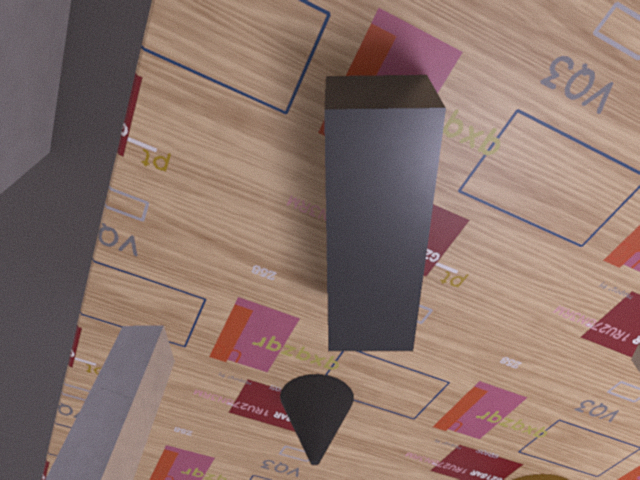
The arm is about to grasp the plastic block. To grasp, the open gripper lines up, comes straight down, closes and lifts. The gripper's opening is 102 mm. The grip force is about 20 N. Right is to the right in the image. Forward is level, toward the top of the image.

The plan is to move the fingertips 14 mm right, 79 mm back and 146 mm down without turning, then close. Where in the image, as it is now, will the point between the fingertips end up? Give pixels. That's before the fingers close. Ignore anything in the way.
(380, 245)

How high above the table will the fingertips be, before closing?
49 mm

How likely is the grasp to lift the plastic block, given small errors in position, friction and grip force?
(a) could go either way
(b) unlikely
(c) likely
c

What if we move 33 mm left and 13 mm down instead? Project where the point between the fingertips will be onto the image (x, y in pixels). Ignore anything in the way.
(256, 298)

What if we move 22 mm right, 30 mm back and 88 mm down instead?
(422, 230)
